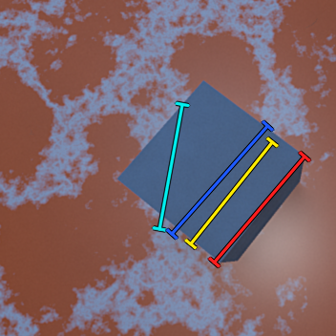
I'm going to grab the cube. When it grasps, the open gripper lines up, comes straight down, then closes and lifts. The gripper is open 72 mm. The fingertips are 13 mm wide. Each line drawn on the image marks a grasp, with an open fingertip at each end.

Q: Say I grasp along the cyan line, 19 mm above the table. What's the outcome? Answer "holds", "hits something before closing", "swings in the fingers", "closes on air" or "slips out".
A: slips out
